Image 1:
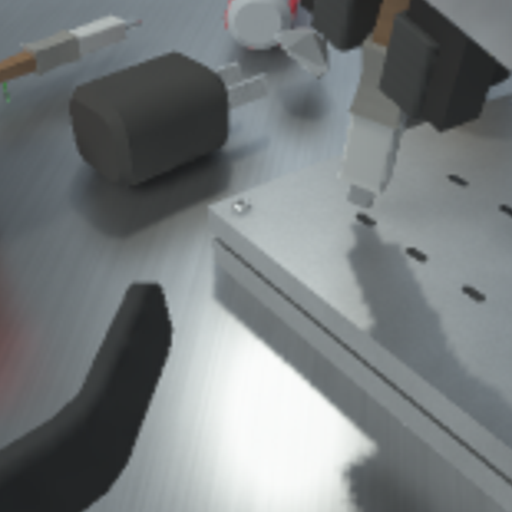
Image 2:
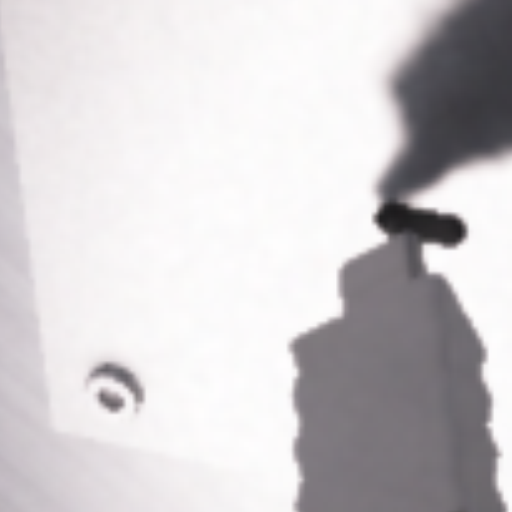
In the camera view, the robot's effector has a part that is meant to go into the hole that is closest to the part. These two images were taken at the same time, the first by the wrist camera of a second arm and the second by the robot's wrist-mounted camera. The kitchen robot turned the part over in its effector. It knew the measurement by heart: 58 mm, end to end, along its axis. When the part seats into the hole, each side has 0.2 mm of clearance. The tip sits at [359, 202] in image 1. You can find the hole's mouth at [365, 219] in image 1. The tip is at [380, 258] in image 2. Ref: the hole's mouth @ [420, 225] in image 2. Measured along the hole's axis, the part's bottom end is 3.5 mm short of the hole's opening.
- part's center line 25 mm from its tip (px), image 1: [379, 112]
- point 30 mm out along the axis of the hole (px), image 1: [366, 91]
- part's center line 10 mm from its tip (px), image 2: [390, 374]
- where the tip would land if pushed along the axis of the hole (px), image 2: [392, 223]
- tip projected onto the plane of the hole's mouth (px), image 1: [359, 216]
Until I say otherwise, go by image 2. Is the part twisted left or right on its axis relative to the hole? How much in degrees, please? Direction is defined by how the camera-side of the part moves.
31 degrees left
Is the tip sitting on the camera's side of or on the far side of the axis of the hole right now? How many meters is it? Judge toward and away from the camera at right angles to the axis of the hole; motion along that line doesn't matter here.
0.000 m
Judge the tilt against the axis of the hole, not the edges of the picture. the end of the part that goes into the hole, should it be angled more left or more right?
right
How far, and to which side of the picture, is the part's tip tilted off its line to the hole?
16° to the left
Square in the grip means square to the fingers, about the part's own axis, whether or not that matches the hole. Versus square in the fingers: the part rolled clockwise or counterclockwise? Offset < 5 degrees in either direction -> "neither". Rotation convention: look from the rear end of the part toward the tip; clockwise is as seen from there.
counterclockwise
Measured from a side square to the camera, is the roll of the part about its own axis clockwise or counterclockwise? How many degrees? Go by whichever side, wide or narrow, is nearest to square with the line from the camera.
22 degrees counterclockwise
